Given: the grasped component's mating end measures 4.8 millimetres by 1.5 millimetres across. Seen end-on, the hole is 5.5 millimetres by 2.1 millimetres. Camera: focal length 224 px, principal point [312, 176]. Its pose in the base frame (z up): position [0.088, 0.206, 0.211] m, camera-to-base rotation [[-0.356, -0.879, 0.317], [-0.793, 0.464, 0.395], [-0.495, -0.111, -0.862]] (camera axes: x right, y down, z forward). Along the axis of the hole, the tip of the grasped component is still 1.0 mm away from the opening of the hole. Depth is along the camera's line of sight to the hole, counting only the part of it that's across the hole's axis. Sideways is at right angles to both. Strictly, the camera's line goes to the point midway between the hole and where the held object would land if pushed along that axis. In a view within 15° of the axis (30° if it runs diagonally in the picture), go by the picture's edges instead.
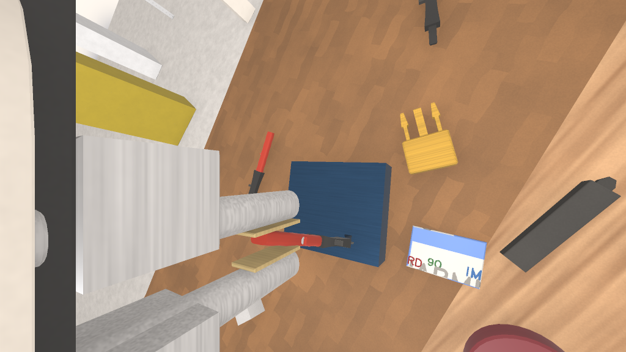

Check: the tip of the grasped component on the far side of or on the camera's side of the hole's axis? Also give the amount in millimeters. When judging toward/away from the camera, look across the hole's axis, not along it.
0 mm
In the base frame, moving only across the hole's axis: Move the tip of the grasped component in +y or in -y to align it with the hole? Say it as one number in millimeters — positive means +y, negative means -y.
0
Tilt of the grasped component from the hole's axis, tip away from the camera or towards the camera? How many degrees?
4.9° away
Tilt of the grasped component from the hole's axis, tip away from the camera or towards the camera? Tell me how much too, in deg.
4.9° away
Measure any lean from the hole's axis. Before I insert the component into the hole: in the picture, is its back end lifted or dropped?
Lifted
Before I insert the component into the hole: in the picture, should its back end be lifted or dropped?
Dropped
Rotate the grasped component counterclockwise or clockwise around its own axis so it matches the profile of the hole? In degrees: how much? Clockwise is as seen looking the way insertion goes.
Can't tell exactly from this view: probably between 11.0° clockwise and 25.0° counterclockwise. I'd look again from closer, or from another side.
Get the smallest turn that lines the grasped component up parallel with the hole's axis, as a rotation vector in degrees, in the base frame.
[-5, -8, 0]
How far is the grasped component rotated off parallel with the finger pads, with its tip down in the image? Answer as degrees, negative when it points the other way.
15.7
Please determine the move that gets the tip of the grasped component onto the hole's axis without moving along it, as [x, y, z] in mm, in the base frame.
[4.4, 0.3, 0.0]
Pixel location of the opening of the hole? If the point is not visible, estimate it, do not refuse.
[348, 236]
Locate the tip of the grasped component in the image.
[350, 242]
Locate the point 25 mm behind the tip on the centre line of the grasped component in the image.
[336, 241]
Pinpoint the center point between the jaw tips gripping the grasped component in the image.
[289, 232]
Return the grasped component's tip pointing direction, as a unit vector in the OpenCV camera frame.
[0.47, 0.27, 0.84]
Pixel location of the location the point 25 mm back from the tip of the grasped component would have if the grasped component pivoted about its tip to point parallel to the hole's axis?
[335, 249]
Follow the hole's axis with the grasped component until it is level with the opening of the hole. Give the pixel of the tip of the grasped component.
[351, 242]
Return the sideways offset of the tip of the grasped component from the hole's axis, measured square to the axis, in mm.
4
